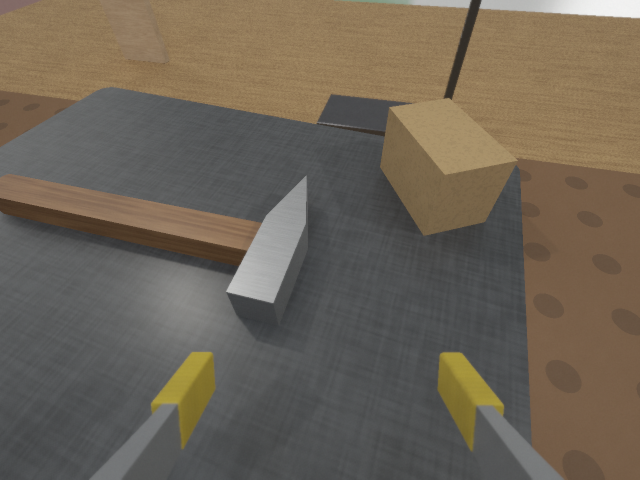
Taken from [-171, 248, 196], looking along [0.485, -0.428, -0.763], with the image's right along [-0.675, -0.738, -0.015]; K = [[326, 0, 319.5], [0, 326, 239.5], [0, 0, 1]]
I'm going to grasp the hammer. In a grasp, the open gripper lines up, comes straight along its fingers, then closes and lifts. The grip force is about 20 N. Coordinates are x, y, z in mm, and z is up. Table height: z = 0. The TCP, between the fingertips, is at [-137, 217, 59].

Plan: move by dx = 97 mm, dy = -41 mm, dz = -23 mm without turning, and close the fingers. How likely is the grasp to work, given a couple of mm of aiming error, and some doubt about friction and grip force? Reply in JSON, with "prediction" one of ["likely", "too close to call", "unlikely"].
{"prediction": "unlikely"}
